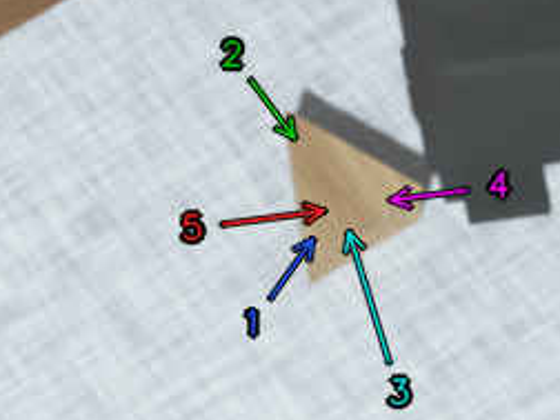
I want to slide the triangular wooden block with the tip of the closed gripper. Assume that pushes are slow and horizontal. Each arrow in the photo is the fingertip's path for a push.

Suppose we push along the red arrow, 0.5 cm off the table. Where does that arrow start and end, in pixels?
From [222, 224] to [323, 211]

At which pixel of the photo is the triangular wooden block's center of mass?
[338, 199]

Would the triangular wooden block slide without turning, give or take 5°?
Yes
